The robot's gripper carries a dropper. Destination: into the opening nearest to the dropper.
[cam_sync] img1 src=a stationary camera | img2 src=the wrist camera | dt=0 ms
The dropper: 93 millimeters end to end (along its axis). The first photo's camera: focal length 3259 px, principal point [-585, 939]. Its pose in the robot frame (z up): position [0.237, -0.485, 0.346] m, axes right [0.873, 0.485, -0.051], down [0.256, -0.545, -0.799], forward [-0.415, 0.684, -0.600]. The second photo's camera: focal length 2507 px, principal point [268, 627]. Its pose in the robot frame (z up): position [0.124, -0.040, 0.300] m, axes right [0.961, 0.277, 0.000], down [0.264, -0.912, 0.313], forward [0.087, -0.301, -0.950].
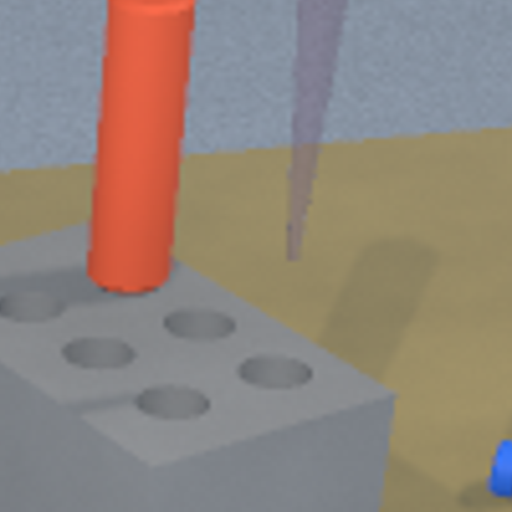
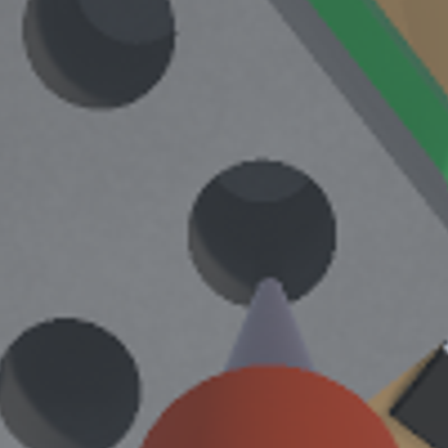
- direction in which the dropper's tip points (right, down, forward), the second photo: [0.00, -0.31, 0.95]
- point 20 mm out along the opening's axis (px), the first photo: [290, 240]
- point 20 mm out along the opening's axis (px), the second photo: [261, 288]
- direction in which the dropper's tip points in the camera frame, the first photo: [0.05, 0.80, 0.60]
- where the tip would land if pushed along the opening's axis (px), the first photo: [278, 374]
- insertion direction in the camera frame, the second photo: [0.00, -0.31, 0.95]
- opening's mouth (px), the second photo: [262, 235]
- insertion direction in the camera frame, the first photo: [0.05, 0.80, 0.60]
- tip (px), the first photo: [292, 257]
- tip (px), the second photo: [269, 291]
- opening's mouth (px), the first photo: [274, 372]
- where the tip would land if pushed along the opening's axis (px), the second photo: [269, 243]
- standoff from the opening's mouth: 17.8 mm
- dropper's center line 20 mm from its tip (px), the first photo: [308, 119]
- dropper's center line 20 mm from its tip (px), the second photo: [269, 358]

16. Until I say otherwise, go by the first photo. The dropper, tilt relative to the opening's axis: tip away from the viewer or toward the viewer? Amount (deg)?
0.1° toward
